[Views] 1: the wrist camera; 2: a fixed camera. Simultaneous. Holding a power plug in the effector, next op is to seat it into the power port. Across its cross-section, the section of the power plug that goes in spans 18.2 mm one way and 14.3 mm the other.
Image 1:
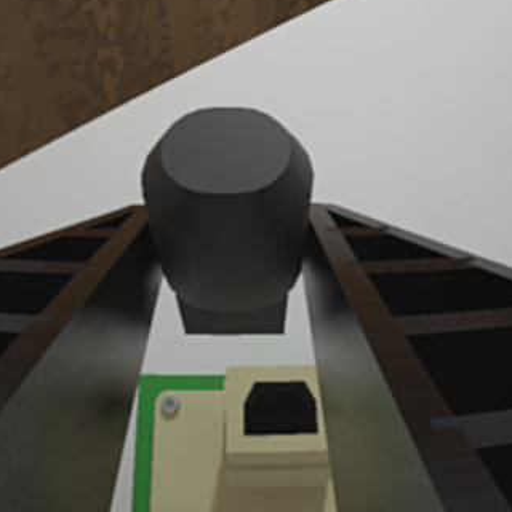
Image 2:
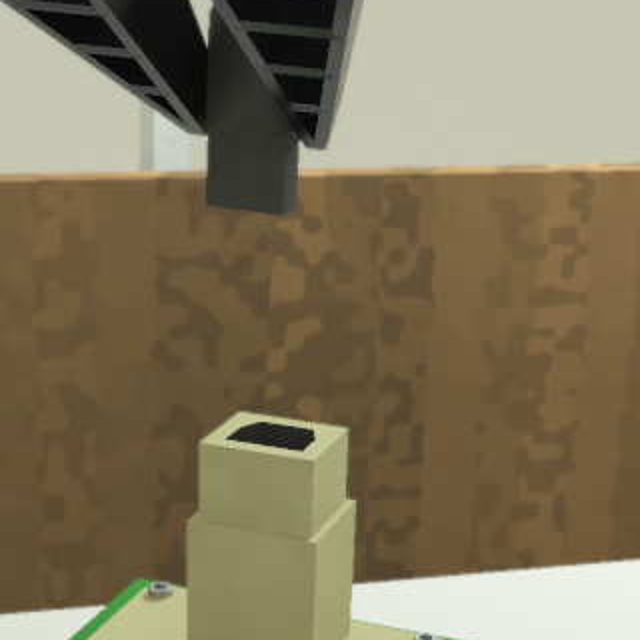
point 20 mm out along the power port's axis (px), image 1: [281, 386]
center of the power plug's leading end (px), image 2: [255, 204]
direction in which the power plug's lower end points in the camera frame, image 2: [-0.05, 0.93, 0.36]
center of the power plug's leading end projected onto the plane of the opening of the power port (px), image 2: [251, 419]
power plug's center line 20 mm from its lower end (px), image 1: [231, 250]
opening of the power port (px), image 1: [280, 407]
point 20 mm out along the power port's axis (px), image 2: [277, 351]
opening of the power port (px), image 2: [275, 435]

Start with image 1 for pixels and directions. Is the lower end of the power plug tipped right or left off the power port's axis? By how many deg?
1° left
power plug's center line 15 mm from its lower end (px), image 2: [258, 137]

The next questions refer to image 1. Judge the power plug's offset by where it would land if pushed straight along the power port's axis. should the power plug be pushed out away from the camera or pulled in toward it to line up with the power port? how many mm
pulled in toward the camera, 8 mm

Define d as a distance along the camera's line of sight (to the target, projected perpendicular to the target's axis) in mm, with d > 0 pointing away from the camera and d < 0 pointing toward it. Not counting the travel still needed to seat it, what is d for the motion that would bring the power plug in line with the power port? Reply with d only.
-8

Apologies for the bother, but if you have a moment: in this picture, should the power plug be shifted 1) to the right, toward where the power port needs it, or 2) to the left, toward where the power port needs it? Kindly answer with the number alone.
1
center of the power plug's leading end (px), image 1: [234, 301]
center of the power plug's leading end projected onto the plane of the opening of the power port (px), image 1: [244, 379]
